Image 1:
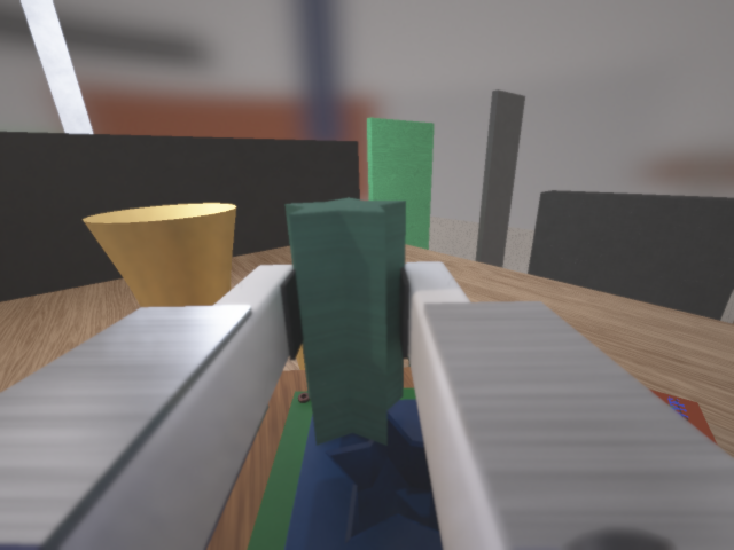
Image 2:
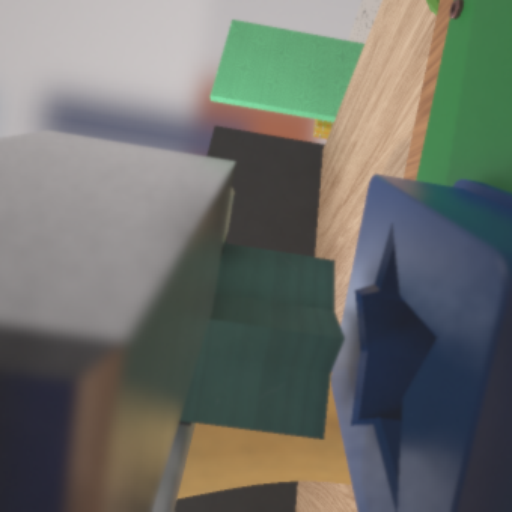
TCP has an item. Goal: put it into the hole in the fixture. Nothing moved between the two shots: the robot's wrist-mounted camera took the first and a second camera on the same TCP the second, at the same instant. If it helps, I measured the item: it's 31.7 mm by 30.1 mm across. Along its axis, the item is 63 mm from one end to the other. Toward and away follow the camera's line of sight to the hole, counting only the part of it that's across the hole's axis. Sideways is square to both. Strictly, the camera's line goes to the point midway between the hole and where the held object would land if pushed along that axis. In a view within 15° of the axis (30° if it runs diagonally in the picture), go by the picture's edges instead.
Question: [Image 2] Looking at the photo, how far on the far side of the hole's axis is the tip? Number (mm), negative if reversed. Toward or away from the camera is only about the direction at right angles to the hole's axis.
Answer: 20.2
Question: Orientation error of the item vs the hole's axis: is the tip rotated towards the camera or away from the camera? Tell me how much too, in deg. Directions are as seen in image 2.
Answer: 0 deg
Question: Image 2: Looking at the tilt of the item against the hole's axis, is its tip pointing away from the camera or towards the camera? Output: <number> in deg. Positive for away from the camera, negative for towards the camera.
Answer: 0
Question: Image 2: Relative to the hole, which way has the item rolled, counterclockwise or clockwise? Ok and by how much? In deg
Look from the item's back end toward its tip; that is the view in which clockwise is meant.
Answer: 2 deg clockwise
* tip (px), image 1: (354, 408)
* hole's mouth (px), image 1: (393, 470)
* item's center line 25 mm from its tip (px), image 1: (350, 340)
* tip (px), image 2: (324, 342)
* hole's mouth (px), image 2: (380, 347)
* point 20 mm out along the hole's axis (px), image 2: (258, 329)
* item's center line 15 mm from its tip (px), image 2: (253, 332)
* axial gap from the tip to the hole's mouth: 5.0 mm
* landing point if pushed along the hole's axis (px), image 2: (348, 345)
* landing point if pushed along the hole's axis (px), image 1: (355, 420)
